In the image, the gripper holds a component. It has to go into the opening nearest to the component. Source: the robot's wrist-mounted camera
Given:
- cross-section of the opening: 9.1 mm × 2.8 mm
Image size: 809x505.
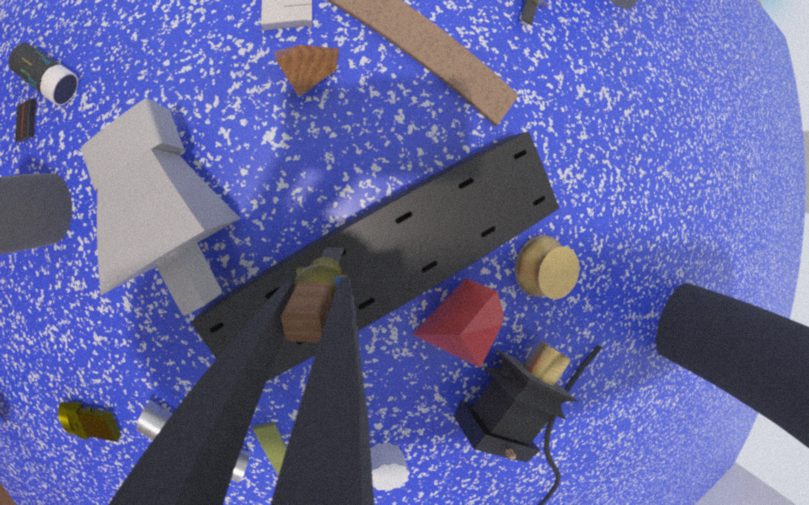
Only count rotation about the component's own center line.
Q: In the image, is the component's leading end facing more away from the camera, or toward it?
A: Away
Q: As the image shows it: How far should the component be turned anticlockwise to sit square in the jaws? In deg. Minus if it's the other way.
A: 6
